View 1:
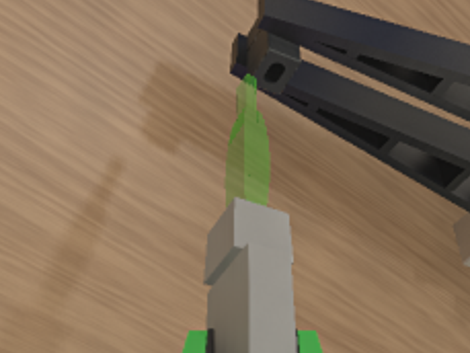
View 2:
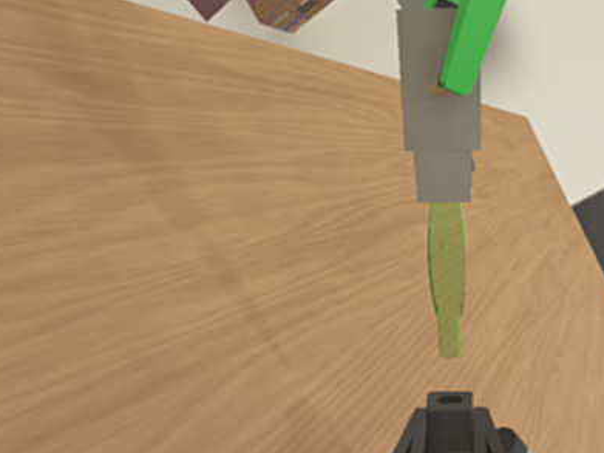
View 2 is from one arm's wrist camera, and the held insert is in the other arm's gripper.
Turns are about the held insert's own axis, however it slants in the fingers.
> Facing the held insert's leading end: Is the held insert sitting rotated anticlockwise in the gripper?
Yes

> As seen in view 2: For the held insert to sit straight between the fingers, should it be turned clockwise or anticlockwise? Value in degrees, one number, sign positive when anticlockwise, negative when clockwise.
26
